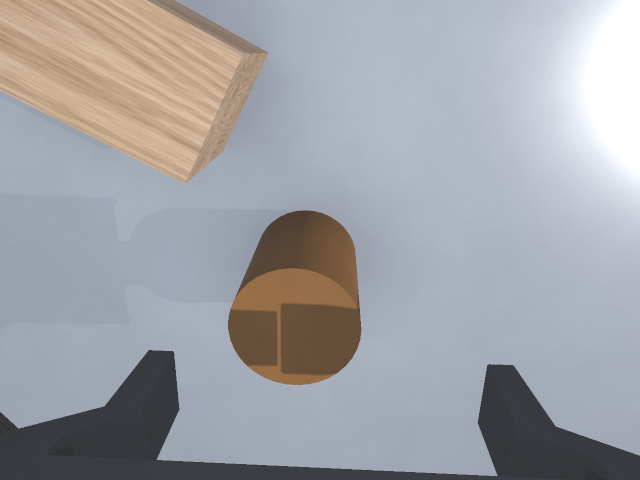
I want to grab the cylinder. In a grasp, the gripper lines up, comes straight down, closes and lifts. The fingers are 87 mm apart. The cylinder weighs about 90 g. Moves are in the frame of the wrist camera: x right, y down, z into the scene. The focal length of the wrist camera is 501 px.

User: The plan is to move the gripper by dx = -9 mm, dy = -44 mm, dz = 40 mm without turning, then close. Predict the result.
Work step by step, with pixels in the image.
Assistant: Open fingertips: (182, 229) and (421, 237)
Their height above the table: 39 mm
Way in: clear.
The fingers overlap it by 24 mm from their tips.
They meet a corner or a slope.
That's too steep for friction to hold.
Answer: It slips out as the fingers close.
